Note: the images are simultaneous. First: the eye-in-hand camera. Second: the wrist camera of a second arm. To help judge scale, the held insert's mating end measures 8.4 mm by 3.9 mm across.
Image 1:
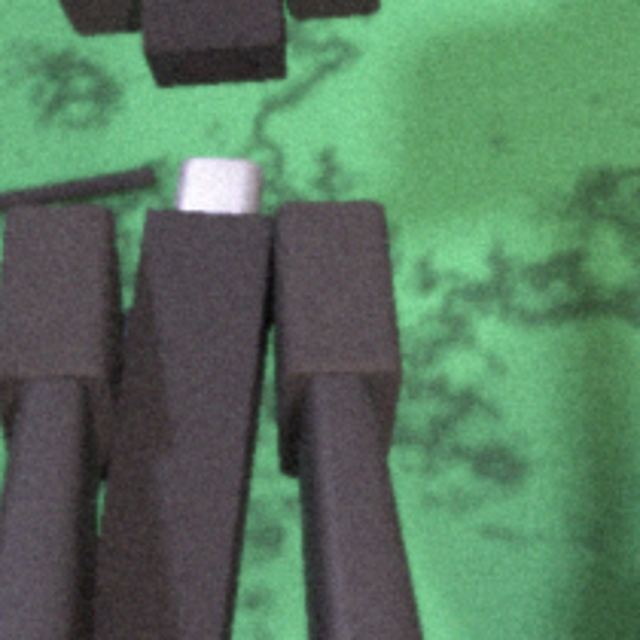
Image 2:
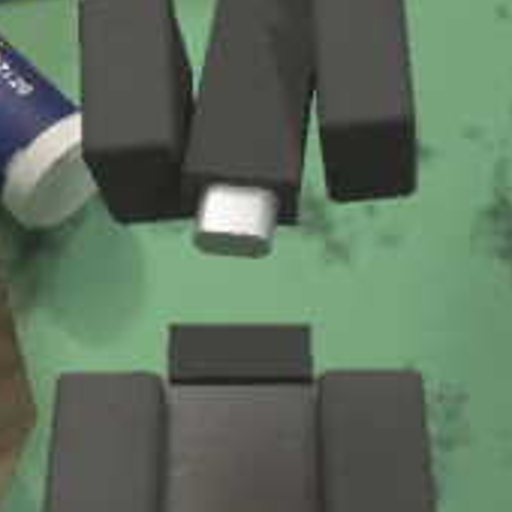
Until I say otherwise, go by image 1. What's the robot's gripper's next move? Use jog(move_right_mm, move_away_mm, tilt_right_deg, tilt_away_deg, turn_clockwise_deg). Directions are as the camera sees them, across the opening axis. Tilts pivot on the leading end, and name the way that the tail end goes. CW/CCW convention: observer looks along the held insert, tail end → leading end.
jog(-0.5, 3.4, 8, 5, 1)
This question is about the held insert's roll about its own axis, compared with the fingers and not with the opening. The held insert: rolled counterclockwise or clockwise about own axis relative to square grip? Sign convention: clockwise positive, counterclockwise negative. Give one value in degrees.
-7
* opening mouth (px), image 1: (216,67)
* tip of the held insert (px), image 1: (222,167)
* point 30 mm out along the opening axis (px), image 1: (220,355)
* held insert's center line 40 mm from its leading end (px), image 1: (167,576)
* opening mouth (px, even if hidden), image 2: (240,353)
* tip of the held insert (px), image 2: (231,244)
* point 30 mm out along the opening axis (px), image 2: (240,157)
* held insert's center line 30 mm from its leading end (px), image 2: (265,45)
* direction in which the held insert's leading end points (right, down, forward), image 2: [-0.12, 0.84, -0.53]
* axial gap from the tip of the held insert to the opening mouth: 12 mm
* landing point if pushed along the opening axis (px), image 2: (230,330)
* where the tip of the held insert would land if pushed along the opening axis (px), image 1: (220,52)
